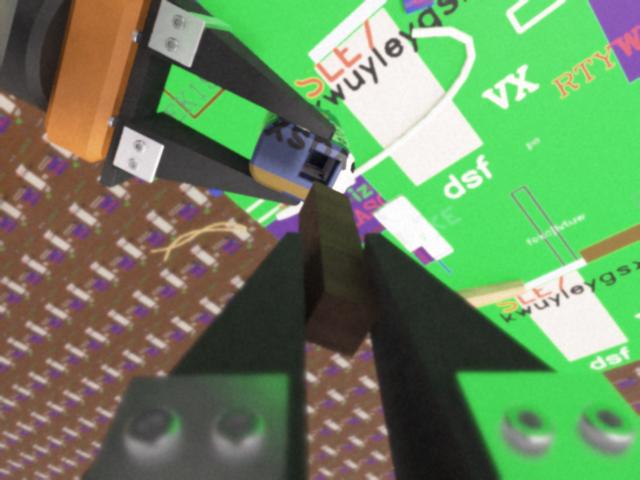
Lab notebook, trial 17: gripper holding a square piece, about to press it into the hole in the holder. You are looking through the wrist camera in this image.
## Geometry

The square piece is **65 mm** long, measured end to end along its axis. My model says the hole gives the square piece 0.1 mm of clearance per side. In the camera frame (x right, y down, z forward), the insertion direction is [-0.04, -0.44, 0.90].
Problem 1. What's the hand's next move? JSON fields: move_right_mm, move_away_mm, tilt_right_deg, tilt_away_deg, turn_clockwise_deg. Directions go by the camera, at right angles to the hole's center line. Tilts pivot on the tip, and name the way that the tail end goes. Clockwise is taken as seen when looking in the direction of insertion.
{"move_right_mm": 0.1, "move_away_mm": 0.0, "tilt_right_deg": 0, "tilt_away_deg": 0, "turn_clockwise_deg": 0}
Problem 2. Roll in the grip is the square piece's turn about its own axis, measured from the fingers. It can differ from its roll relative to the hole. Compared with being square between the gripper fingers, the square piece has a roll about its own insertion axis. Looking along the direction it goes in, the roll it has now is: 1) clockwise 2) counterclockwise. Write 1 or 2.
1
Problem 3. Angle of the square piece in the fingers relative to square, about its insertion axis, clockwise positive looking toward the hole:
+24.1°
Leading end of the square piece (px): (323, 204)
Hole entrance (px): (318, 169)
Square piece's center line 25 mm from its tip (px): (327, 237)
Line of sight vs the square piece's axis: 21.9°
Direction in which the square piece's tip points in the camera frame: [-0.04, -0.44, 0.90]
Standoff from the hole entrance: 37.8 mm
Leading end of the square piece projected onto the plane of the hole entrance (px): (318, 169)
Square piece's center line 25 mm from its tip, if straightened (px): (327, 237)
